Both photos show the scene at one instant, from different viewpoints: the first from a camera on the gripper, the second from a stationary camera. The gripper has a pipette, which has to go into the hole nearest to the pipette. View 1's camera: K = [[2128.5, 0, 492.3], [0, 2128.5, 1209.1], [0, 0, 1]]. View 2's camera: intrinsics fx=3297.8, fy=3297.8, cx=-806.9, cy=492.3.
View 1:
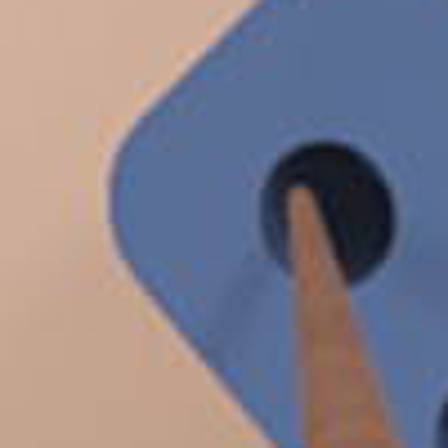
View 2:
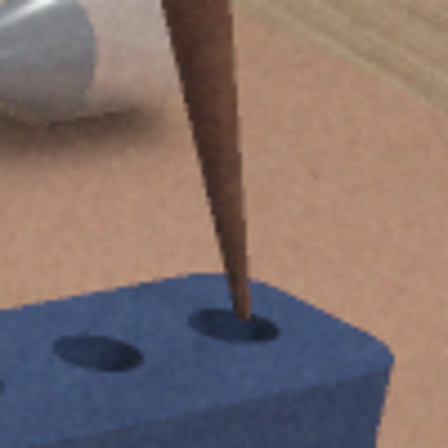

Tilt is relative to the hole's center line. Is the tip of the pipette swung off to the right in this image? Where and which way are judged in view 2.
Yes.

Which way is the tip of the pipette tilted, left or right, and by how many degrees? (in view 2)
Right, 15 degrees

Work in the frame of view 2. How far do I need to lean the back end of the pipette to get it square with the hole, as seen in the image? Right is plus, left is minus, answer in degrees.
15°

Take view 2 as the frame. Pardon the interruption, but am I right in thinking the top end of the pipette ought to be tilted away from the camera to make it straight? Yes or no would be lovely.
Yes

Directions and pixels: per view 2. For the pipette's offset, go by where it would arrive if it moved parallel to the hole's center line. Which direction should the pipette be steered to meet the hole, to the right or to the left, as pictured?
It should be steered to the left.

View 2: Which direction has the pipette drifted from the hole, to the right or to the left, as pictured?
It has drifted to the right.

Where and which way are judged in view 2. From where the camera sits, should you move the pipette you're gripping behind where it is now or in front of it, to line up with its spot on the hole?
In front

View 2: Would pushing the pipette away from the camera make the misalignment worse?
Yes
